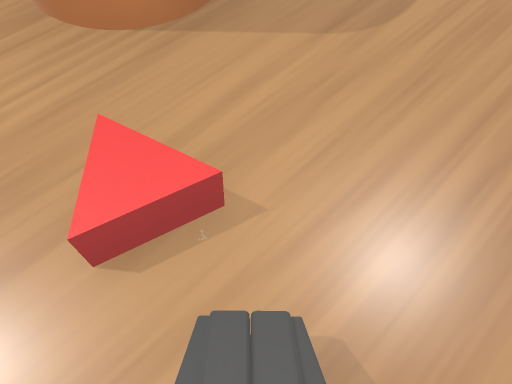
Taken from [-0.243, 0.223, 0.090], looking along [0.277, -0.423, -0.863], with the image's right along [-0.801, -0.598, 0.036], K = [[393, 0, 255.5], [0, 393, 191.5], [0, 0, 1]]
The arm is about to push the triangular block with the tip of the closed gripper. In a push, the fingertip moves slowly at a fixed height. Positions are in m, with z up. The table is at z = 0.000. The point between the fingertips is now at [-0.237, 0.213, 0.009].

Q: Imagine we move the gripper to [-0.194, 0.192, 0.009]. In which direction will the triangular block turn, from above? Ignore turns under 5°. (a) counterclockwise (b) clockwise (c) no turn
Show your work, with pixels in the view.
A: The push goes from [249, 351] to [161, 165].
In the view, it goes mostly up.
The center of mass is at [138, 189].
The push's line passes right of the center of mass.
Pushing up, right of the center of mass, turns it counterclockwise.
Answer: a

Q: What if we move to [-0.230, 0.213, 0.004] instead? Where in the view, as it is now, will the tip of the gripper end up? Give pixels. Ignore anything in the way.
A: [220, 332]

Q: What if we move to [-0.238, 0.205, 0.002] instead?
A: [275, 326]
